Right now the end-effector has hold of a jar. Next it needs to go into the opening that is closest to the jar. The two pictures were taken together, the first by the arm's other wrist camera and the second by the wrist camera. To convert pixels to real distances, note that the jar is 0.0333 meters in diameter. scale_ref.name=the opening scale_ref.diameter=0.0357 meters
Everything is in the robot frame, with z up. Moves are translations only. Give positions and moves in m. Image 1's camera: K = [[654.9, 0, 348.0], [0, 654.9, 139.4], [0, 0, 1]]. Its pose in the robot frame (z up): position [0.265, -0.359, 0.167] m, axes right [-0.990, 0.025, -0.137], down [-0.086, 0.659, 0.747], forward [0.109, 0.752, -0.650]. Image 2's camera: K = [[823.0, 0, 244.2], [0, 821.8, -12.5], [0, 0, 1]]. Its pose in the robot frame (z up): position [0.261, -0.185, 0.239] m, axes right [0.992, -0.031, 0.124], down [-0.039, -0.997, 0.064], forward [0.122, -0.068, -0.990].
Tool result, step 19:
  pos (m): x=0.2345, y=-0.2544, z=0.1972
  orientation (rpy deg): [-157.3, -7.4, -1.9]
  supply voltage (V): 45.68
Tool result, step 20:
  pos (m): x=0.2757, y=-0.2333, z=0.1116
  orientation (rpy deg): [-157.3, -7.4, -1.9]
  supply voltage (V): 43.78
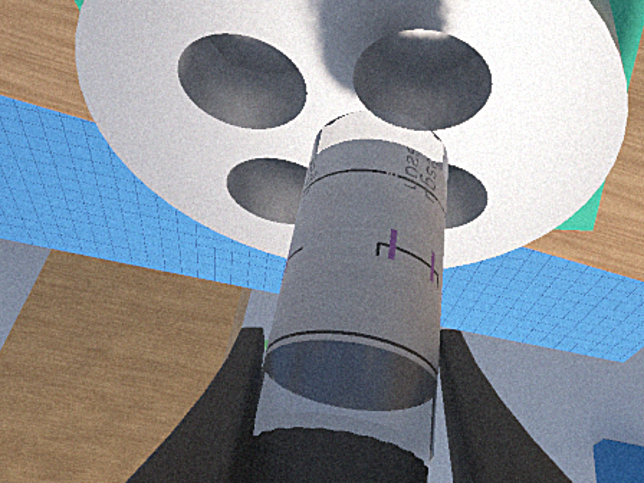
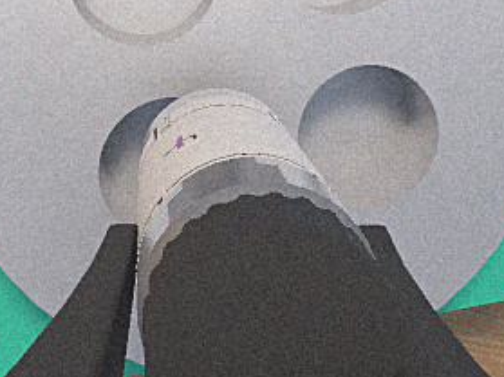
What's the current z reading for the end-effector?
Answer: 0.1116
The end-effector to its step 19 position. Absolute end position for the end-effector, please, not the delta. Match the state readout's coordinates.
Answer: x=0.2345, y=-0.2544, z=0.1972
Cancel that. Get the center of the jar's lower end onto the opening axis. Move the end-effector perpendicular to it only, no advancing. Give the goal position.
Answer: x=0.2671, y=-0.2399, z=0.1116
